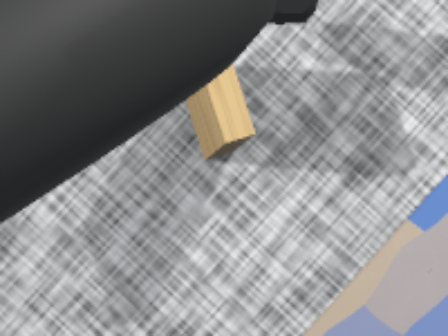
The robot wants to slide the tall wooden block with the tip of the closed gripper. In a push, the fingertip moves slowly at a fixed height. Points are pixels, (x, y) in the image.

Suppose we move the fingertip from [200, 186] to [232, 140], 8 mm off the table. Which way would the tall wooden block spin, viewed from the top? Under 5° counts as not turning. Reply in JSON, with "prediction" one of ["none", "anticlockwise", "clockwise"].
{"prediction": "anticlockwise"}
